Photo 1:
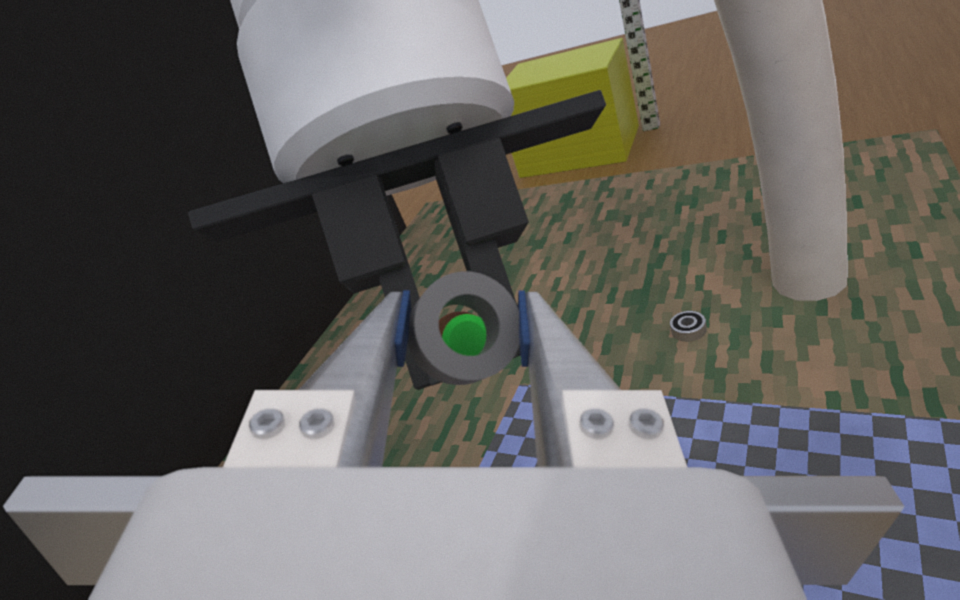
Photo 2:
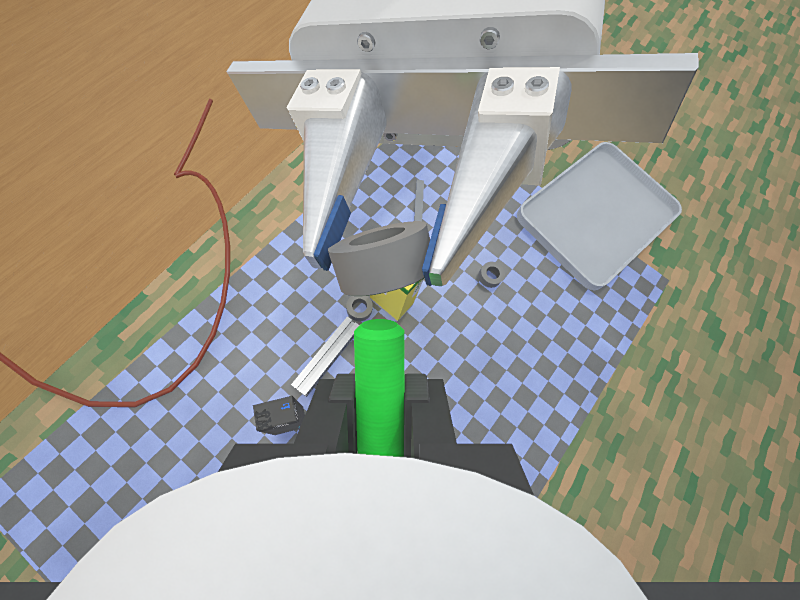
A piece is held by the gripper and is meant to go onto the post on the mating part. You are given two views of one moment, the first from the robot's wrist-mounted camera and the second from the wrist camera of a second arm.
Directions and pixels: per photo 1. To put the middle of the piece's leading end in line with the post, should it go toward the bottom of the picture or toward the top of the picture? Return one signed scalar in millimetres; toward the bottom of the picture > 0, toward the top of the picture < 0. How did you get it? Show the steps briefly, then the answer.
Leading end at (458, 333), post at (467, 339)
Gap along the axis ≈ 13.5 mm
Pushed straight on, it lands at (456, 334)
Its miss has a component of 4.3 px toward the top of the picture
Scale that way ≈ 3.77 px/mm
Offset = 4.3 / 3.77 = 1.1 mm
Answer: 1.1

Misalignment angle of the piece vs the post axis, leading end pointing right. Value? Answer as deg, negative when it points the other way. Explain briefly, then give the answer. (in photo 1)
Leading end at (458, 333)
10 mm back along its center line: (468, 325)
If it were straight, that would be at (459, 332)
The difference has a component of 9.1 px right
At about 4.4 px/mm, that's 9.1 / 4.4 = 2.1 mm
Its back end leans asin(2.1 / 10) = 12° that way, so its leading end points left
Answer: -12

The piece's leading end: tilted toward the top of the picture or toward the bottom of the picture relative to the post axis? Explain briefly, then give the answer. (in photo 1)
Leading end at (458, 333)
10 mm back along its center line: (468, 325)
If it were straight, that would be at (459, 332)
The difference has a component of 7.0 px toward the top of the picture
At about 4.41 px/mm, that's 7.0 / 4.41 = 1.6 mm
Its back end leans asin(1.6 / 10) = 9° that way, so its leading end points toward the bottom of the picture
Answer: Down

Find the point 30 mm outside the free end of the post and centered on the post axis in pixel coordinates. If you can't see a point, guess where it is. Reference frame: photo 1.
(474, 336)

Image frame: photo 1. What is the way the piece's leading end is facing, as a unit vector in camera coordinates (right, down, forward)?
[-0.27, 0.24, 0.93]

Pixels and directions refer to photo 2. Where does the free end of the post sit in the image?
(379, 324)

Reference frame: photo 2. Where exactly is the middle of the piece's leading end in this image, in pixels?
(388, 276)

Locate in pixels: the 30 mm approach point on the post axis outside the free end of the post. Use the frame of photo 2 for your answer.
(377, 210)

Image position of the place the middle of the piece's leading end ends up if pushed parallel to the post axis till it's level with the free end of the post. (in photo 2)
(388, 327)

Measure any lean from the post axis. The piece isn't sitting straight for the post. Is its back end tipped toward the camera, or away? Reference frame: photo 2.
Toward

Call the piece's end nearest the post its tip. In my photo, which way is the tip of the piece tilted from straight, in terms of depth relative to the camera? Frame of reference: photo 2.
Away from the camera
